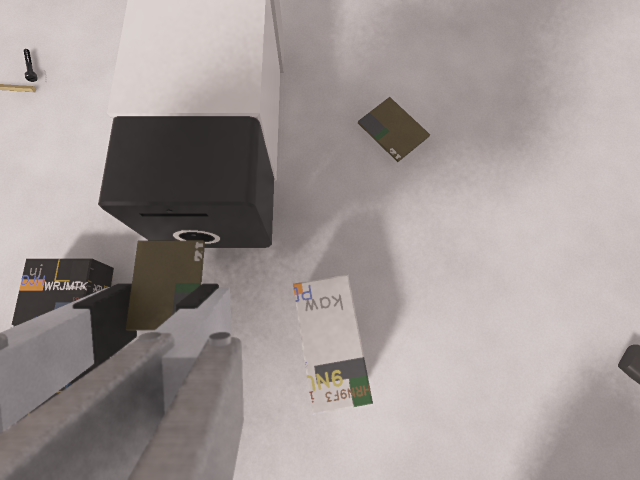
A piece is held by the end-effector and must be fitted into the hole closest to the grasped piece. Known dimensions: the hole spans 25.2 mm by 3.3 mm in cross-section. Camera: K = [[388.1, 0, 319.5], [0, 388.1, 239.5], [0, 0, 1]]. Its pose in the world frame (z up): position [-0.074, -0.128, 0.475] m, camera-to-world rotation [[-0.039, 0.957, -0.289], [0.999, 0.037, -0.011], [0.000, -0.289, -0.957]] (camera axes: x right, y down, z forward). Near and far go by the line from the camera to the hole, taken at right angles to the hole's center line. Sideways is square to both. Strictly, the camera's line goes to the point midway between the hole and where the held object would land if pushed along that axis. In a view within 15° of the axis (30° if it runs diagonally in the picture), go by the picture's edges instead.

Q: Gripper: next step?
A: It's lined up and straight, so guide it straight in.
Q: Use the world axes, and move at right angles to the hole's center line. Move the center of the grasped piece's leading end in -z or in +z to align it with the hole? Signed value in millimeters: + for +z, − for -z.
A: -0.2
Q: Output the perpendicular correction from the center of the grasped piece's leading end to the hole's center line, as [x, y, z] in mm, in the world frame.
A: [0.0, -0.3, -0.2]
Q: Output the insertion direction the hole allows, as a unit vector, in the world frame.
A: [-1.00, -0.04, 0.00]
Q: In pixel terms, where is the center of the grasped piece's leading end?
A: (171, 241)
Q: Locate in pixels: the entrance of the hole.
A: (174, 214)
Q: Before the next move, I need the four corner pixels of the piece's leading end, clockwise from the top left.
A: (137, 240), (203, 240), (205, 241), (140, 241)
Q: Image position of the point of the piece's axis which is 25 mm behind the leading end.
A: (164, 309)
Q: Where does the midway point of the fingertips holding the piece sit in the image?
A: (169, 310)
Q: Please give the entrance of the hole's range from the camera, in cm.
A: 15.6 cm
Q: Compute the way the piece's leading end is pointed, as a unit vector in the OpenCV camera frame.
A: [0.00, -0.96, 0.28]
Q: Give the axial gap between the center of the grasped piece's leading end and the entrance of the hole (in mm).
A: 10.3 mm
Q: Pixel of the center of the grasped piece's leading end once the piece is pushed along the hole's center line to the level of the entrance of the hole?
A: (174, 214)
